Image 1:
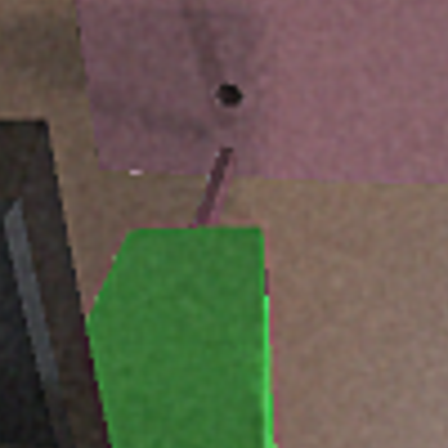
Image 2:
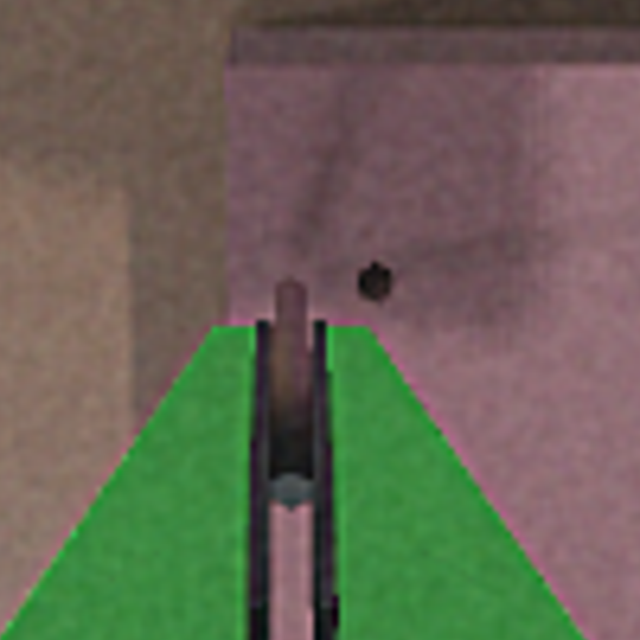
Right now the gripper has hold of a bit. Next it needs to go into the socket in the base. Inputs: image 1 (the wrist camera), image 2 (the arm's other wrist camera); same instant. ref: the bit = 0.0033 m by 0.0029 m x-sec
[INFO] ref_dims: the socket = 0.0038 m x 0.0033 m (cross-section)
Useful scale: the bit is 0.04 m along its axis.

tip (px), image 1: (229, 154)
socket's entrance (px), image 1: (227, 95)
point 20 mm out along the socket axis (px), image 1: (196, 176)
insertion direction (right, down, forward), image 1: [0.16, -0.42, 0.89]
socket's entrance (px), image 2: (376, 282)
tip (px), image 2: (290, 293)
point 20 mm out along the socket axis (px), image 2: (389, 363)
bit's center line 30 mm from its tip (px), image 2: (291, 430)
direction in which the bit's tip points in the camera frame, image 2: [-0.02, -0.19, 0.98]
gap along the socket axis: 2.8 mm
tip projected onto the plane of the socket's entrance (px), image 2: (290, 283)
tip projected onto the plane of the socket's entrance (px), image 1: (232, 144)
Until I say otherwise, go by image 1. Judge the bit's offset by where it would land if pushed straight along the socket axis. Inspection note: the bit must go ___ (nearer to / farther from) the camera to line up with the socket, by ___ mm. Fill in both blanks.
Nearer to, 7.3 mm
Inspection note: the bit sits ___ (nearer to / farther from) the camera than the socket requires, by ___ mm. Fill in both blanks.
Farther from, 7.3 mm
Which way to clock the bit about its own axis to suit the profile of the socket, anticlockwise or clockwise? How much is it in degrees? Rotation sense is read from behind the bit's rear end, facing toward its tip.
Can't tell exactly from this view: probably between 35 degrees clockwise and 8 degrees anticlockwise. A closer look or another angle would help.
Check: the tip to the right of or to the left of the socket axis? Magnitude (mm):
right, 3.0 mm
